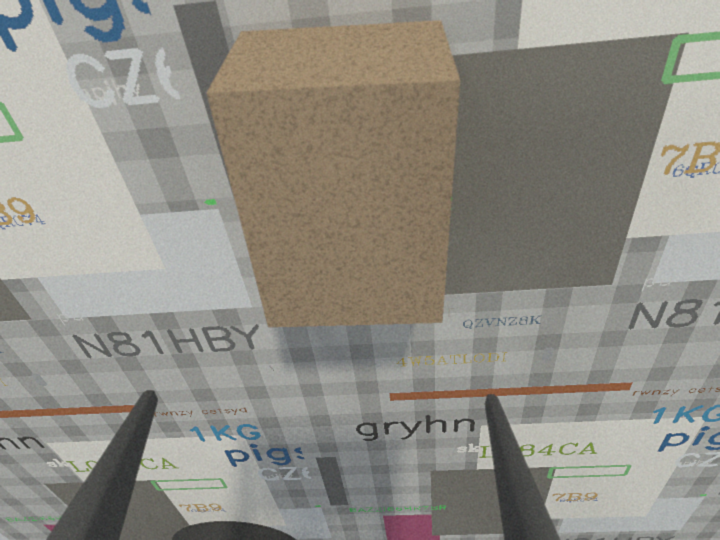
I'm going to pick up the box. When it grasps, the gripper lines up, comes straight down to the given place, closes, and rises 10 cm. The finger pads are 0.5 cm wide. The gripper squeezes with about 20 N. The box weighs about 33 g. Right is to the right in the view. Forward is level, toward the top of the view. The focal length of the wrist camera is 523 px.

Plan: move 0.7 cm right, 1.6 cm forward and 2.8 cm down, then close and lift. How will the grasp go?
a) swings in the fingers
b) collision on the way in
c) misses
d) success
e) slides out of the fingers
c
